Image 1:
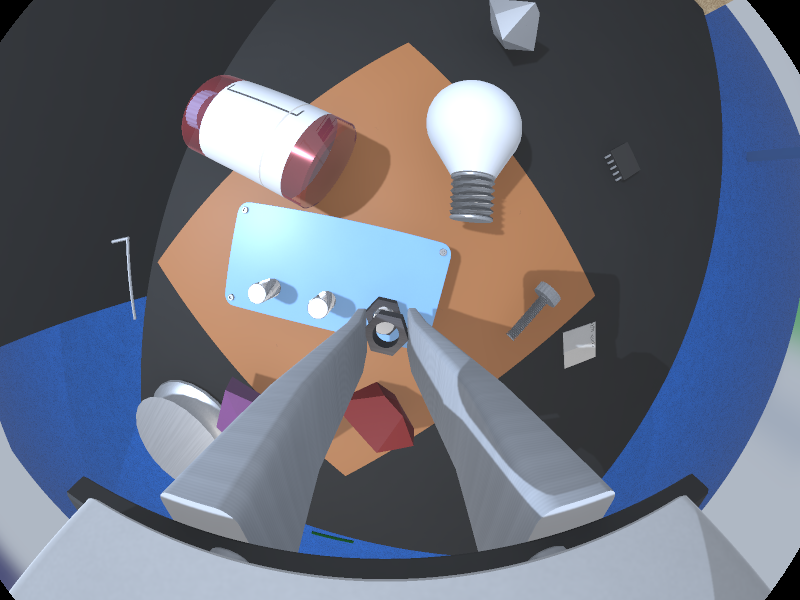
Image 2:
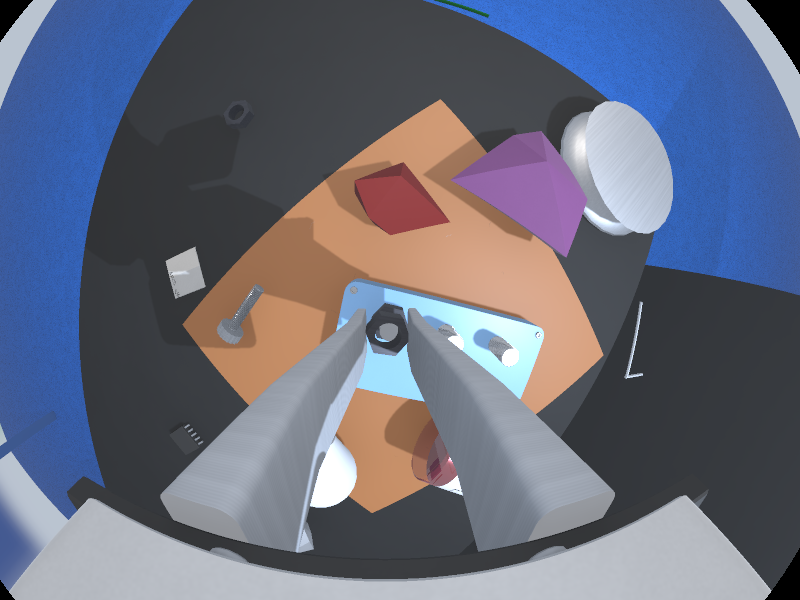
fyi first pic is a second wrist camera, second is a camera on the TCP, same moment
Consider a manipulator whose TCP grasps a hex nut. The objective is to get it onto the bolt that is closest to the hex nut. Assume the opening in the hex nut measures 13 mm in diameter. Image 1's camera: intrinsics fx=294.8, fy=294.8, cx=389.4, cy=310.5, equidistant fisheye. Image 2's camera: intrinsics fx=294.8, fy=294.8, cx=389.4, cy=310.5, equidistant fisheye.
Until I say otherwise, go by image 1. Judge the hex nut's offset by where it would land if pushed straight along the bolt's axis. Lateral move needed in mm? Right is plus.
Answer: -2 mm
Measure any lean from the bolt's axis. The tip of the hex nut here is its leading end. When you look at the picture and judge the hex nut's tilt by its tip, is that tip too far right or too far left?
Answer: The tip is too far right.
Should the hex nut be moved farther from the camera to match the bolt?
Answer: No
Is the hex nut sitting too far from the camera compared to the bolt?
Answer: Yes
